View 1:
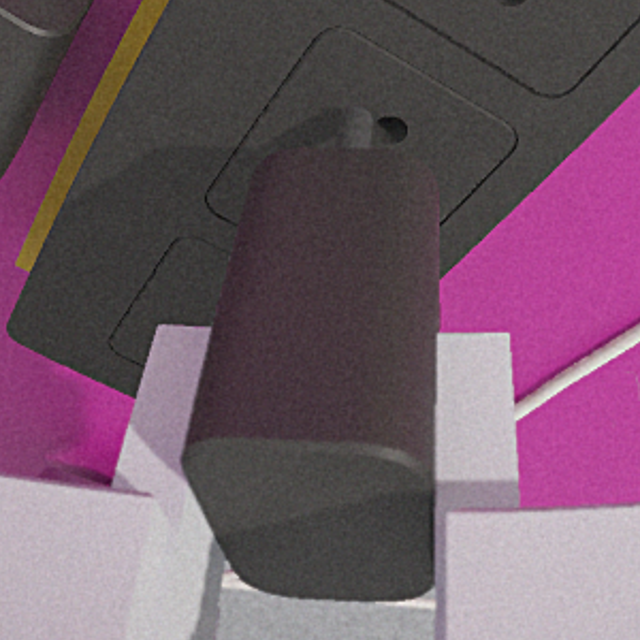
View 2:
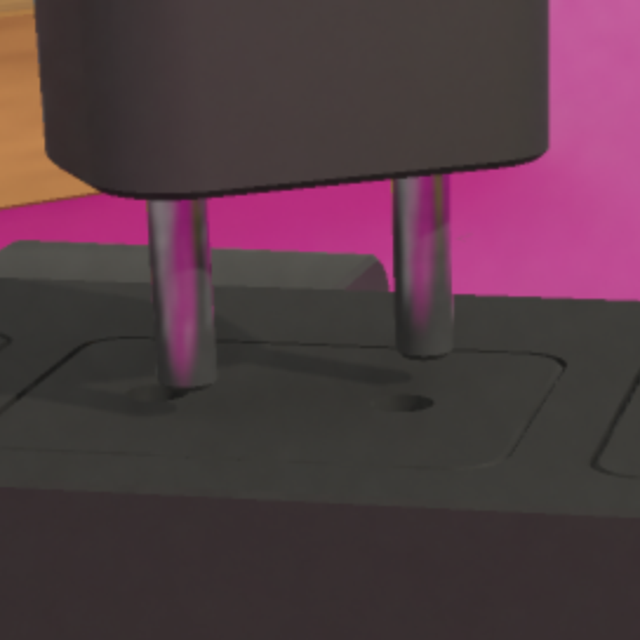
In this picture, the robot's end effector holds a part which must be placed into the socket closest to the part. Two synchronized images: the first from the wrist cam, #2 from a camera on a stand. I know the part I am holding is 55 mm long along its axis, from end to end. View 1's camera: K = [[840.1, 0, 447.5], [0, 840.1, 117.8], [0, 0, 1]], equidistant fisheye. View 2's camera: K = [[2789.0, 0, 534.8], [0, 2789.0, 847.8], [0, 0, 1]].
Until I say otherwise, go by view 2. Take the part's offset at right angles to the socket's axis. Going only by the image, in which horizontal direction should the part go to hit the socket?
Leftward
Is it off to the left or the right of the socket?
right
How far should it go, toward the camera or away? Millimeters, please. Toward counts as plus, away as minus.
-0.6 mm
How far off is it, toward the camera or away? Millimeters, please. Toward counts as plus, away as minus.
+0.6 mm
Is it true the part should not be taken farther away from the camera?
No
